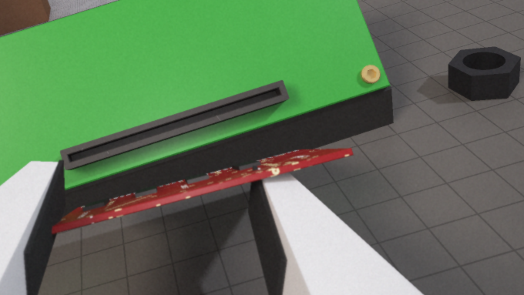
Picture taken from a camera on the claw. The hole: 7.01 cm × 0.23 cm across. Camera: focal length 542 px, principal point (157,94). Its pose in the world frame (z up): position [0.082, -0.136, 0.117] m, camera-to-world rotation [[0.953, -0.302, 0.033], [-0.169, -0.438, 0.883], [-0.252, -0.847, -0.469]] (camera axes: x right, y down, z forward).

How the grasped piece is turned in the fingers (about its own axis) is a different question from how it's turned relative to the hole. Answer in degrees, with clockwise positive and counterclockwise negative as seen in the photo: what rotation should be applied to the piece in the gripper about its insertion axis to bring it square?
+16°
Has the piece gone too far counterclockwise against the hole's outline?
No
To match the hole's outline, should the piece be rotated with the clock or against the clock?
against
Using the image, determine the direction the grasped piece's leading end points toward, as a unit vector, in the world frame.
[0.00, 0.83, -0.56]
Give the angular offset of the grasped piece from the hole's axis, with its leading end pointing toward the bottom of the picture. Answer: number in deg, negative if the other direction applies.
-2
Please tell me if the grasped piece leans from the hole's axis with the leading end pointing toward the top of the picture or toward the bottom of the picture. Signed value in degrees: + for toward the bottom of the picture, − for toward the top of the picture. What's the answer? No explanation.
-2
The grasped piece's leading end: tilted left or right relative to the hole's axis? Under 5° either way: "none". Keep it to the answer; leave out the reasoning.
none
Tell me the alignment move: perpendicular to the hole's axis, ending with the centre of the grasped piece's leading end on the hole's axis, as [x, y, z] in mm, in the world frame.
[1.4, 10.7, 14.5]
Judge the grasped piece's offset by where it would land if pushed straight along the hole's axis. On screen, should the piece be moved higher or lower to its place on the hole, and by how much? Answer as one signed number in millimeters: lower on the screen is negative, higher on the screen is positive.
+17.6 mm
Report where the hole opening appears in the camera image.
(175,124)
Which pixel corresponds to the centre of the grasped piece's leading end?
(189,181)
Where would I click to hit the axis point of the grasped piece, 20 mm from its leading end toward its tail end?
(193,184)
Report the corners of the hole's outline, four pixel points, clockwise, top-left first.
(69,154), (276,88), (279,95), (71,161)
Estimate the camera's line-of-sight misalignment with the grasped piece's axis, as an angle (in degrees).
4°
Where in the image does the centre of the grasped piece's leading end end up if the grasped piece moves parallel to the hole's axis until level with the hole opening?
(188,180)
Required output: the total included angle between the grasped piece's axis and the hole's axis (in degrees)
3°
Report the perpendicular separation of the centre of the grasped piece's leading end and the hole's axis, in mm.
18.1 mm
